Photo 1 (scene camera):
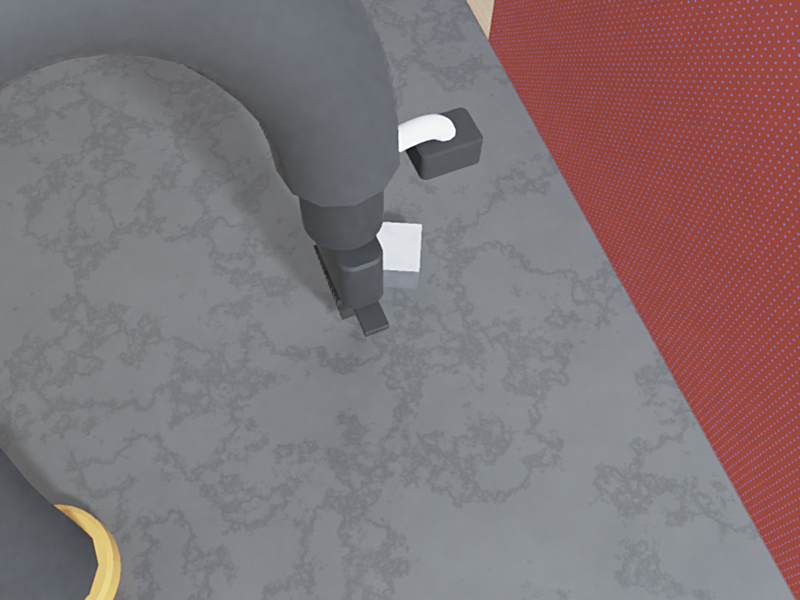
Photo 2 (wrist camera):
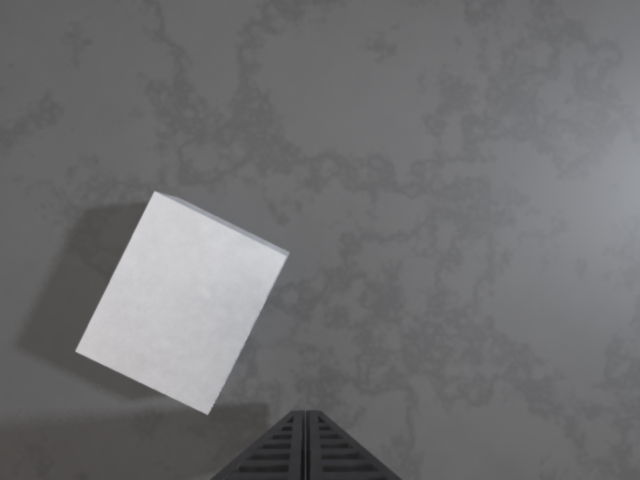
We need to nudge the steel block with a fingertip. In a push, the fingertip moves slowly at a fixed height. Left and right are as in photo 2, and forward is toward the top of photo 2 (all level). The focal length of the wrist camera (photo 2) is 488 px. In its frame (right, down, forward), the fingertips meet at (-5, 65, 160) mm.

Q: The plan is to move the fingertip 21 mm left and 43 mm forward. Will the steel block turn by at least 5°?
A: Yes
